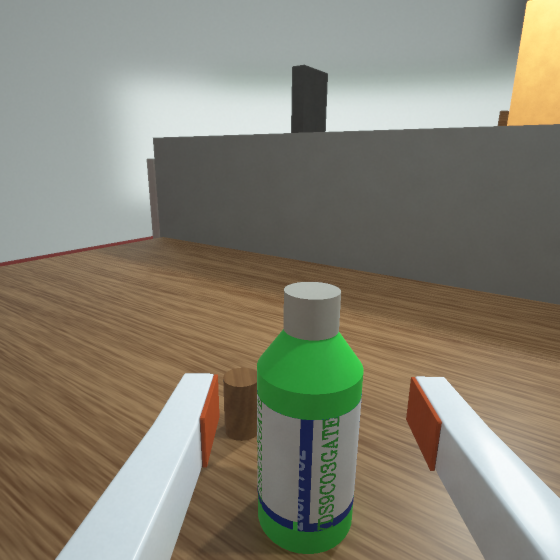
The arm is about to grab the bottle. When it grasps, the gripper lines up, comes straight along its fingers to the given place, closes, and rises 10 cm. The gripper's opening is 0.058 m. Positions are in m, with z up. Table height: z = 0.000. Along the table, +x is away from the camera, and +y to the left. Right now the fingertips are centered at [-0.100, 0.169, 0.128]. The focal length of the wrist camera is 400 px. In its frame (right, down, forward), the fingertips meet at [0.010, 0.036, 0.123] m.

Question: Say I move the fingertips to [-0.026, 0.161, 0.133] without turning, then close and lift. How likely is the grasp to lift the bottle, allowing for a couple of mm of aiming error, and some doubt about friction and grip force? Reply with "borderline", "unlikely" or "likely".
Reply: borderline

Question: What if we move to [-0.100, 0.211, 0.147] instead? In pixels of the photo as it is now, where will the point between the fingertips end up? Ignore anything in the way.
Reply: [170, 337]

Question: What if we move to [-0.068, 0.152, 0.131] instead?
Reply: [351, 342]
